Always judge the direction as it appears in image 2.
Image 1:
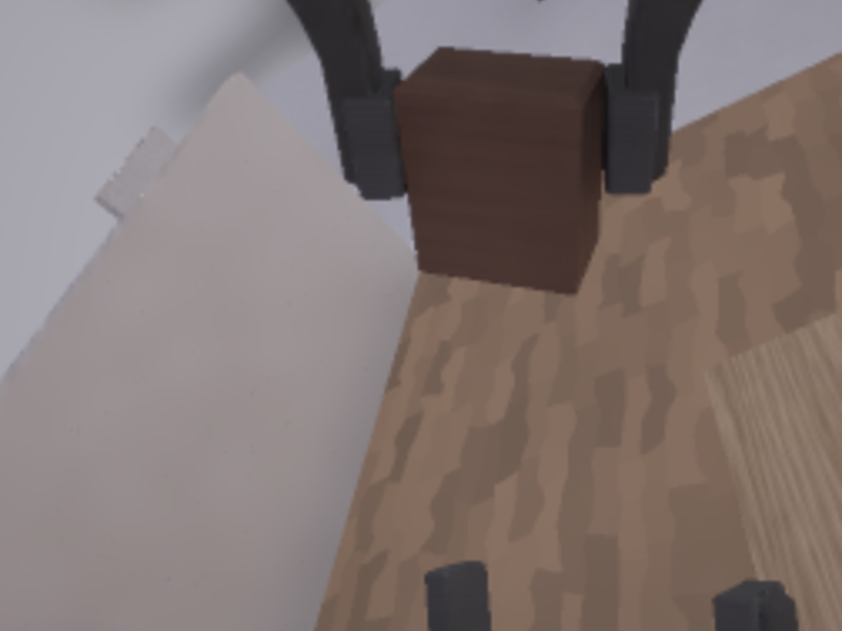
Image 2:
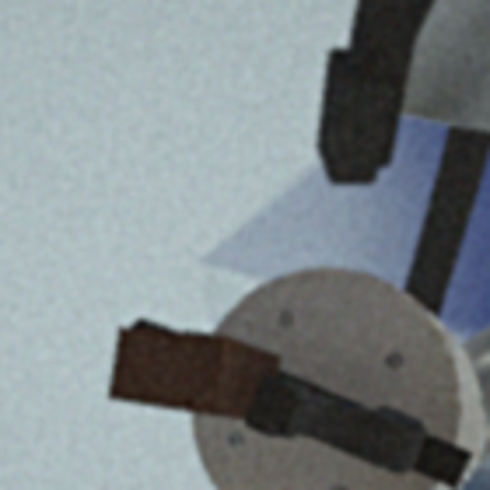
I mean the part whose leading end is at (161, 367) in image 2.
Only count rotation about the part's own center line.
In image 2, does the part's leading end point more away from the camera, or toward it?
toward

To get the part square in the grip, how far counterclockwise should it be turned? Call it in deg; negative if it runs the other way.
-16
